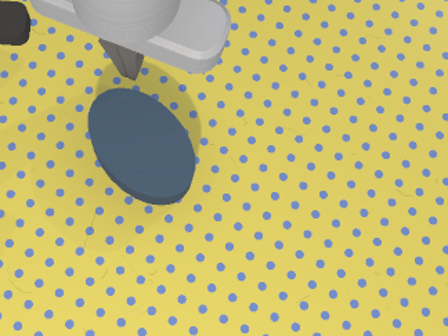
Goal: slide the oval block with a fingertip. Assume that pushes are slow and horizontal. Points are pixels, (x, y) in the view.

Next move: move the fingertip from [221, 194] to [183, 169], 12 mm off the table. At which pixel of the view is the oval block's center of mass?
[141, 147]

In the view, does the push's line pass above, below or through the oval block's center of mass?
Through it

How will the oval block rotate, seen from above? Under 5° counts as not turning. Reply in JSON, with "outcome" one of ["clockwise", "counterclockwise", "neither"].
{"outcome": "neither"}
